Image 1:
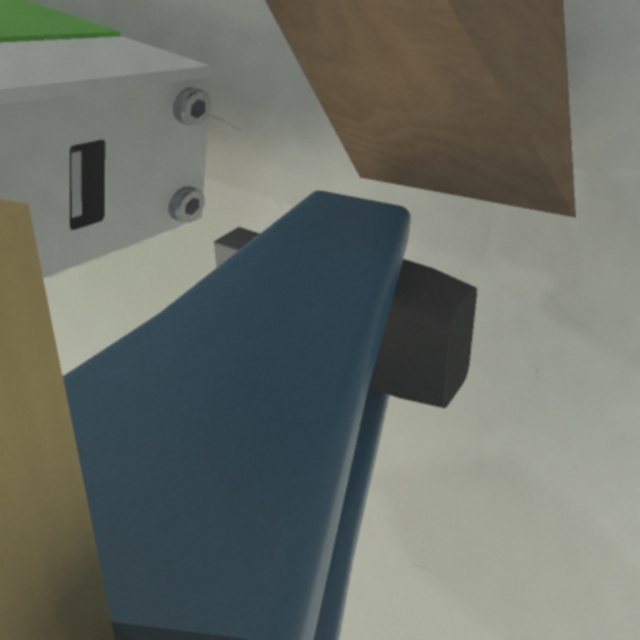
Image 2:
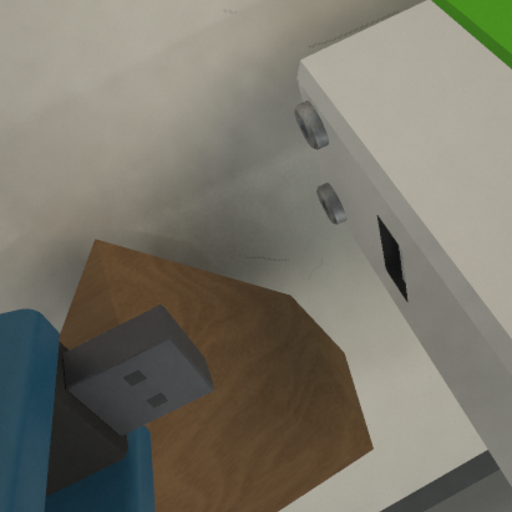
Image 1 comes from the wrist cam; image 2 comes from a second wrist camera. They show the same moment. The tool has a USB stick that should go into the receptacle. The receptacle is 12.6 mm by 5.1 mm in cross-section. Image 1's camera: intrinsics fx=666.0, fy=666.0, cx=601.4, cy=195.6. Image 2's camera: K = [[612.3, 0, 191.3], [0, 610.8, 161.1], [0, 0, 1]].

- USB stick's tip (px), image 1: (229, 271)
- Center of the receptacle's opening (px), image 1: (87, 184)
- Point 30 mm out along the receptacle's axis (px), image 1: (276, 255)
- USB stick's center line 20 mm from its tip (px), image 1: (363, 315)
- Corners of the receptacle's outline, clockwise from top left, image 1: (69, 145), (105, 138), (104, 220), (69, 231)
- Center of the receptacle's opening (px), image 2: (393, 260)
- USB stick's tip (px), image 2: (189, 348)
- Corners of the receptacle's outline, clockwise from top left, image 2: (376, 212), (401, 249), (408, 304), (385, 269)
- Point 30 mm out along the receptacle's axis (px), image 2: (151, 371)
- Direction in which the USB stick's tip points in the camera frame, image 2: [0.89, -0.46, -0.06]
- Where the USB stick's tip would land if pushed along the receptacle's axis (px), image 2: (397, 252)
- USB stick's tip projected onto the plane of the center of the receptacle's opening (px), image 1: (78, 213)
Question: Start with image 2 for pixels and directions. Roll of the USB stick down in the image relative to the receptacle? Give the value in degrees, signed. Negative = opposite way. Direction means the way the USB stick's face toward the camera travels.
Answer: -8
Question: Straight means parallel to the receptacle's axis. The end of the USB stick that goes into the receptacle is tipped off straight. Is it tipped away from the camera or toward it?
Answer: toward
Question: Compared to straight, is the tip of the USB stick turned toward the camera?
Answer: Yes
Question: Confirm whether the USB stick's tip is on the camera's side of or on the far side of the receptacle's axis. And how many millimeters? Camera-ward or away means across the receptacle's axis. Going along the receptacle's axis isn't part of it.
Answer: 4.1 mm to the camera's side
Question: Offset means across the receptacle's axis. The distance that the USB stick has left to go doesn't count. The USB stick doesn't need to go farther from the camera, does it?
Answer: Yes, it does.
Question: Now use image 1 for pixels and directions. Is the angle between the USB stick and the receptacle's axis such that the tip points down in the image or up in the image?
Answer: Down
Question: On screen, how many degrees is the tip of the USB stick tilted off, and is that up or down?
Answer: 2°, down
